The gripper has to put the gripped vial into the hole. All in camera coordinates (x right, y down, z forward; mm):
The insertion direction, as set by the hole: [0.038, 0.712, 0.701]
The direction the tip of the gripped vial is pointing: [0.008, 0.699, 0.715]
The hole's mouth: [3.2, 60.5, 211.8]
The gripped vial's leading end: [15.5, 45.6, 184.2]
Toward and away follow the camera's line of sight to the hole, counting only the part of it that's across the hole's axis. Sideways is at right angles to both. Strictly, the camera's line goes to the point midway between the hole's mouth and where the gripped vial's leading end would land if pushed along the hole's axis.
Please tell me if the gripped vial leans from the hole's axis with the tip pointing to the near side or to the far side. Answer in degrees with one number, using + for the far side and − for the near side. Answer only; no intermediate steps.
1
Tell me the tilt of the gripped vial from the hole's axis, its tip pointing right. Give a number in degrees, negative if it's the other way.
-2
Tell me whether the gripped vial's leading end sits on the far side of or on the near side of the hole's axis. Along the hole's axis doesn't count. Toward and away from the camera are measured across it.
near side
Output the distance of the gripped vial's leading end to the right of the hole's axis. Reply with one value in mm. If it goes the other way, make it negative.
13.6
